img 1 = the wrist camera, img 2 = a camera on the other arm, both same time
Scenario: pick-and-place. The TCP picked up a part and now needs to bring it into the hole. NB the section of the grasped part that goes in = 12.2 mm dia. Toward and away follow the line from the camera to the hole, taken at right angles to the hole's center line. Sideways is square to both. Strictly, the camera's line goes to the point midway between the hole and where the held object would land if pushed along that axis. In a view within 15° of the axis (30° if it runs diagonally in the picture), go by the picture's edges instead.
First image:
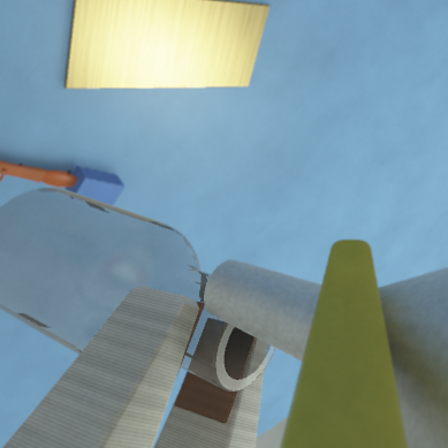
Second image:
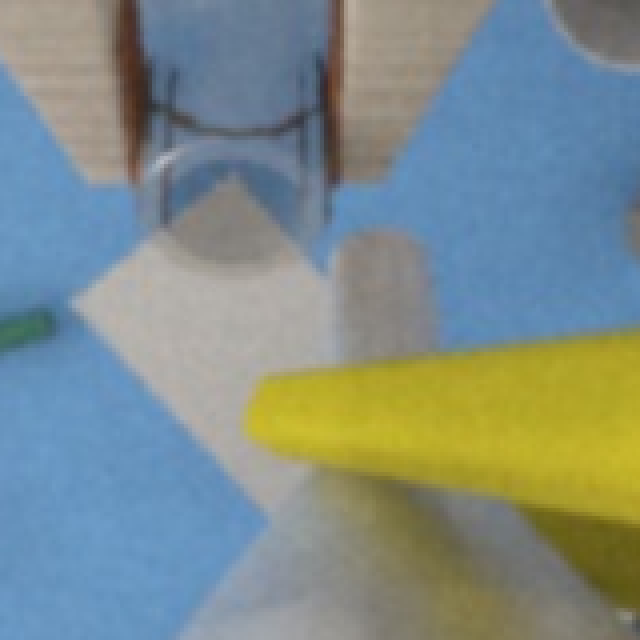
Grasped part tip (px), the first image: (225, 287)
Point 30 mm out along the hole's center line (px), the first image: (392, 406)

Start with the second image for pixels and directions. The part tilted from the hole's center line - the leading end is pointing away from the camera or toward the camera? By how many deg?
Away, 0.1 deg

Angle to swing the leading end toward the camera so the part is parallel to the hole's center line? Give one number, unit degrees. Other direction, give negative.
0.1

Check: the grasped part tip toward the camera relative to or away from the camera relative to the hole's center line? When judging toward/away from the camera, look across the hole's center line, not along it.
Away

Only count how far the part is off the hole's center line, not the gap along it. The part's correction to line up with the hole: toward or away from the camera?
Toward
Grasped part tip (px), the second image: (379, 264)
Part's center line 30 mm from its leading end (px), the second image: (392, 523)
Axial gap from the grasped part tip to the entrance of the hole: 0.2 mm
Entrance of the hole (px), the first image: (250, 343)
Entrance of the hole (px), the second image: (233, 213)
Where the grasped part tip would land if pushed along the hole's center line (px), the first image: (224, 287)
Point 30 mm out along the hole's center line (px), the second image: (227, 476)
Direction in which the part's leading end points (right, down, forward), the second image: [0.00, -0.80, 0.59]
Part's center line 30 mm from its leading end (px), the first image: (378, 348)
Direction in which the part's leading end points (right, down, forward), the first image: [-0.84, -0.18, 0.51]
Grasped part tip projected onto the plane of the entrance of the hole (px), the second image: (379, 263)
